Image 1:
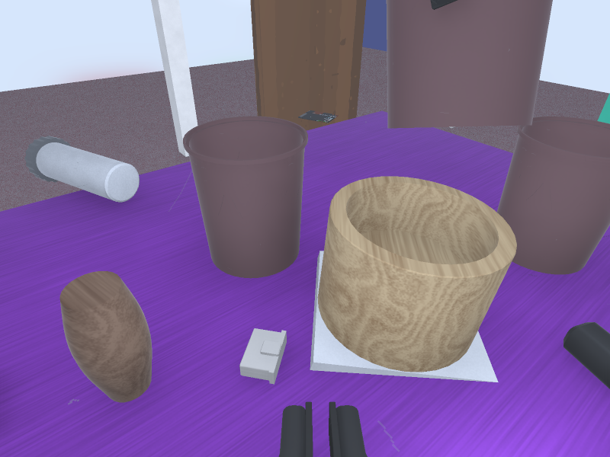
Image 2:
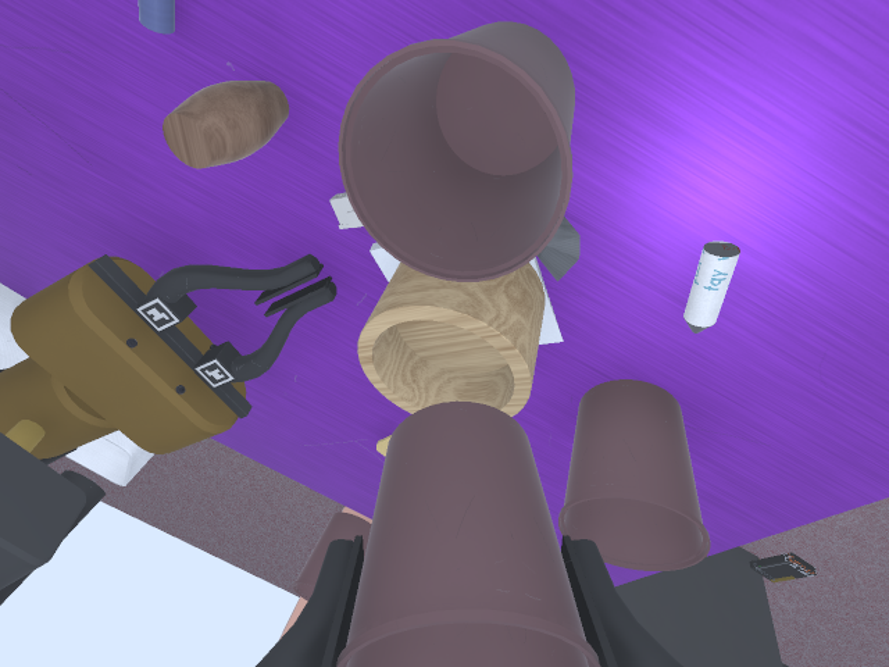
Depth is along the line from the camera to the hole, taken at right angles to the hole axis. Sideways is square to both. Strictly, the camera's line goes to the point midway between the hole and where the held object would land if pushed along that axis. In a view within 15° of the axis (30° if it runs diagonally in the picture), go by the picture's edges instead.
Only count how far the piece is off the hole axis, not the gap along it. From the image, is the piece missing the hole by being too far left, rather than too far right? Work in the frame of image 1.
No
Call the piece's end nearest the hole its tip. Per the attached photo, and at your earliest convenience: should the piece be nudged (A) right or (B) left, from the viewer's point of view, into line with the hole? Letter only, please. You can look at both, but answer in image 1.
B
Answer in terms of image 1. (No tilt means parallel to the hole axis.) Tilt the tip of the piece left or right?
Left
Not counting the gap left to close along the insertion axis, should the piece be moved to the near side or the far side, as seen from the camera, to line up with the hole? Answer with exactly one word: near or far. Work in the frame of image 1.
near
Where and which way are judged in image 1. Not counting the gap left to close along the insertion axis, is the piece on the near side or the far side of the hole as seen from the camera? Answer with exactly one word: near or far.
far
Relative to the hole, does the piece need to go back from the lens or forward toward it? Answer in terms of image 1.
Forward toward the lens, 16 mm.
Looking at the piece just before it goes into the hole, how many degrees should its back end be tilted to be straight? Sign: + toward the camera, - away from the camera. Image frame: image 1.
+16.4°
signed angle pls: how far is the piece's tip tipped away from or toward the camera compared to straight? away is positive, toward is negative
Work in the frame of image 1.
-16.4°
